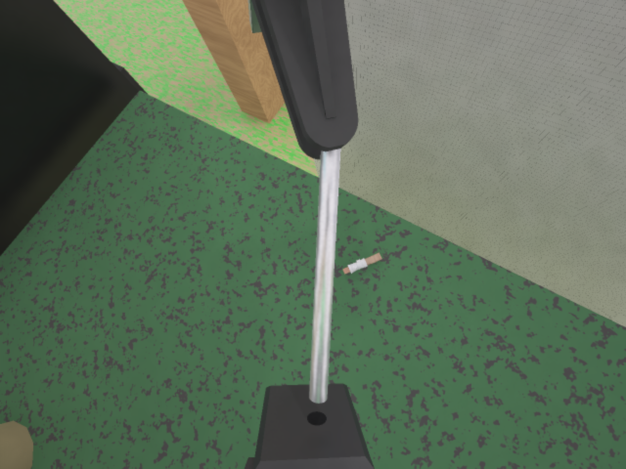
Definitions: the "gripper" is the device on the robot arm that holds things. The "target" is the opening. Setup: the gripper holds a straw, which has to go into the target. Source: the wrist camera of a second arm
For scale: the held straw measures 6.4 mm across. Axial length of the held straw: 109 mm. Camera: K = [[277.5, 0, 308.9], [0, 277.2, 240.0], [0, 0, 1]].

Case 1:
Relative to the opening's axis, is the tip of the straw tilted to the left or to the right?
Left
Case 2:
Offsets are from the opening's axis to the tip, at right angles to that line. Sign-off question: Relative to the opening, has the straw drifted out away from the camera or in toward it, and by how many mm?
In toward the camera, 2.4 mm
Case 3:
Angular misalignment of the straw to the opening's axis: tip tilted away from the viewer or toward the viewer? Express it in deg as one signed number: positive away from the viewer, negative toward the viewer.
1
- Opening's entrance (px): (316, 418)
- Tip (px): (318, 397)
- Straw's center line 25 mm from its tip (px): (321, 328)
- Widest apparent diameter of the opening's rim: 20 px
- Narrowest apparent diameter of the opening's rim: 14 px
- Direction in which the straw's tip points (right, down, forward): [-0.04, 0.99, 0.10]
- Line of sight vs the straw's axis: 55°
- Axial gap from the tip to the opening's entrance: 9.6 mm
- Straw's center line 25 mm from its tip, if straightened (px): (318, 327)
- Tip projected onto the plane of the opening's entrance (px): (317, 423)
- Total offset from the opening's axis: 2.4 mm
